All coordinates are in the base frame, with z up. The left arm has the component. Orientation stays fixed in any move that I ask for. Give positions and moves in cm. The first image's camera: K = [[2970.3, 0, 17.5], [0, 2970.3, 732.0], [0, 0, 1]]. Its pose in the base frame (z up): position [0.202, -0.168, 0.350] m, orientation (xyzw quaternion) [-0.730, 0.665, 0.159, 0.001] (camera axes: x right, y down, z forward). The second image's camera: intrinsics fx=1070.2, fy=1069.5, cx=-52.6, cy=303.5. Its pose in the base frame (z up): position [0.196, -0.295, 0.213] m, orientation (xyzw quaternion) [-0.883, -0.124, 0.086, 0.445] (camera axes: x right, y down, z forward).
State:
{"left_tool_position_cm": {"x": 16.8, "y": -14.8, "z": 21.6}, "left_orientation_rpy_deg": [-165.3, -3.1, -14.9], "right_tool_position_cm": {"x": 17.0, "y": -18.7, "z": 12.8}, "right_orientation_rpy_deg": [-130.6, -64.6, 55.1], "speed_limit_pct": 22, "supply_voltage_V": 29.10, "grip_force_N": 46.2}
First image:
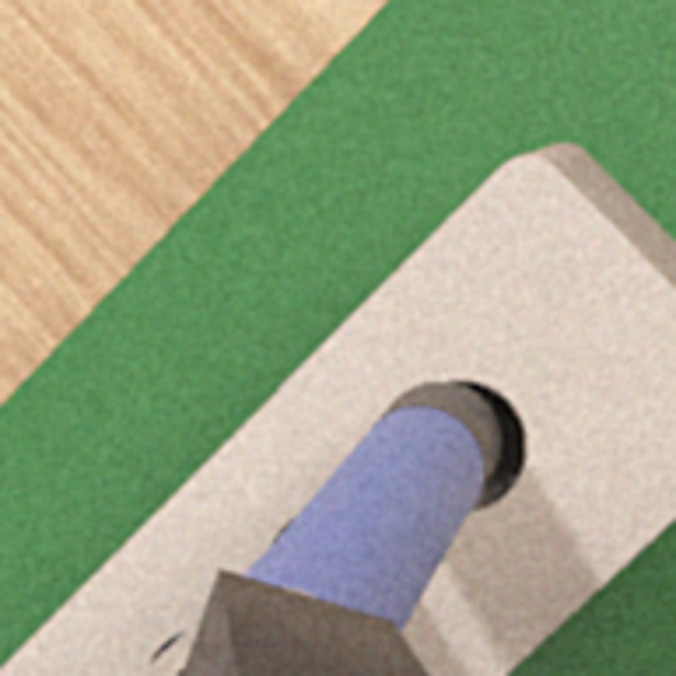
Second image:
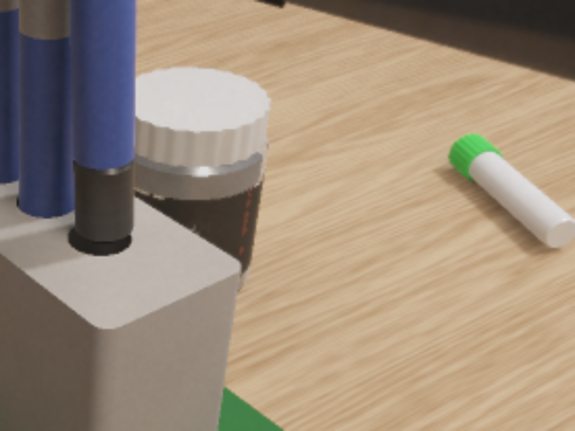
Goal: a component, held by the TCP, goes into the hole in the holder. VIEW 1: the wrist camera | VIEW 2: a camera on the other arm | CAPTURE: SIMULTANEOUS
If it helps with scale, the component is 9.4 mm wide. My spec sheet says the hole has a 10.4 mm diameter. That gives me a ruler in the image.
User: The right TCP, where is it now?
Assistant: {"x": 17.0, "y": -18.7, "z": 12.8}
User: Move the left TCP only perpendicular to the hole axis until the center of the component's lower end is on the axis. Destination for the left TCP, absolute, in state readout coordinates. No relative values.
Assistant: {"x": 16.8, "y": -15.0, "z": 21.6}
